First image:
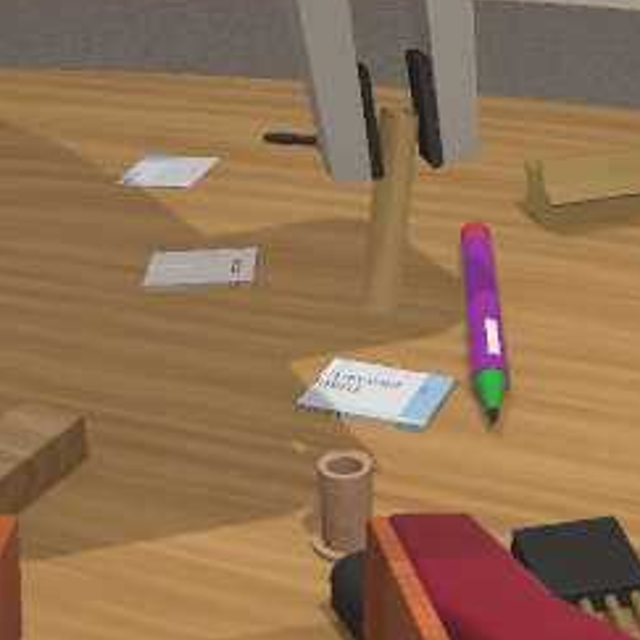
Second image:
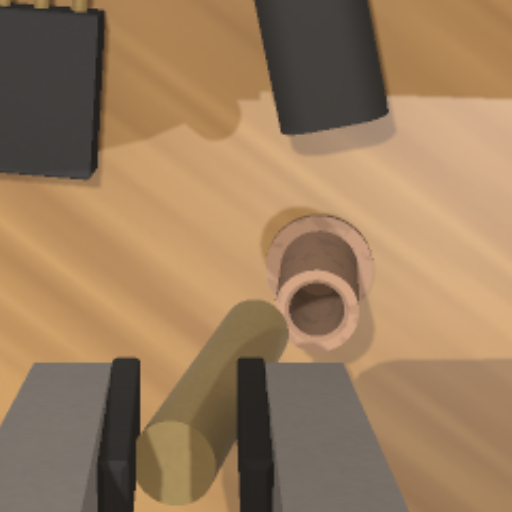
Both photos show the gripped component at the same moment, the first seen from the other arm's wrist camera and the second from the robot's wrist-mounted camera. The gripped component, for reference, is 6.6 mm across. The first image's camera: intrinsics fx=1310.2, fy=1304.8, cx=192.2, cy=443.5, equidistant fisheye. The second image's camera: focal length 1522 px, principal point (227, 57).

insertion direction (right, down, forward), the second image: [0.08, -0.16, 0.98]
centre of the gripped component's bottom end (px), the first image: (379, 304)
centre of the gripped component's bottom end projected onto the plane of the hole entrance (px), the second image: (274, 226)
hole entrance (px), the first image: (344, 463)
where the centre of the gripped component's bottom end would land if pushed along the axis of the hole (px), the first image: (385, 488)
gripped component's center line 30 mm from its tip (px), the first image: (396, 141)

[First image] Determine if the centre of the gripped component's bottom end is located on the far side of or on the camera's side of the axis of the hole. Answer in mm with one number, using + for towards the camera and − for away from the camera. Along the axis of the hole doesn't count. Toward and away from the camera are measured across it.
9

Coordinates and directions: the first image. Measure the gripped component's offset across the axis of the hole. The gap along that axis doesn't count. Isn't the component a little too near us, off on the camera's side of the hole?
Yes
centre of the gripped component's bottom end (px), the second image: (255, 332)
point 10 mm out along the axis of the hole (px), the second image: (314, 339)
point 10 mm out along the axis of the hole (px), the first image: (342, 419)

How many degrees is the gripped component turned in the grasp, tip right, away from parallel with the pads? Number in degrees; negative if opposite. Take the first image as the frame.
-12.0

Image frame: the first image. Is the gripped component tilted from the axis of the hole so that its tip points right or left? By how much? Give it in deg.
left, 7.3°
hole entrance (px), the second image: (316, 311)
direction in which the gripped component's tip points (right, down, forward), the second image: [0.20, -0.11, 0.97]

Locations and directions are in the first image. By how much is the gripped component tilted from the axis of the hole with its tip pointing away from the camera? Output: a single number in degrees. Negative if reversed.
1.4

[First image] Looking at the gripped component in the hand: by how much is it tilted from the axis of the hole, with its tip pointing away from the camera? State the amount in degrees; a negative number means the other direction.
1.4
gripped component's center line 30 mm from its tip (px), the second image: (187, 440)
